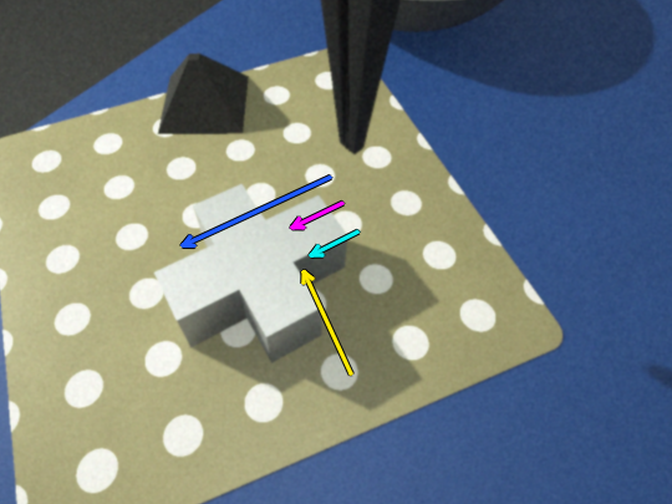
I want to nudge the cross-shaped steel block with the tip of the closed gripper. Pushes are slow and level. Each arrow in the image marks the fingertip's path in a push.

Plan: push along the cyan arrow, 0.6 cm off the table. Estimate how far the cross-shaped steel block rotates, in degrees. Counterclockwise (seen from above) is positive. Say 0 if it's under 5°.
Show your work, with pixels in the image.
The push goes from [357, 231] to [311, 255].
In the image, it goes mostly left.
The center of mass is at [256, 269]. Projected to the push's height, it's at [258, 280].
The push's line passes through the center of mass.
Pushing left, through the center of mass, slides it with almost no turn.
Answer: 0
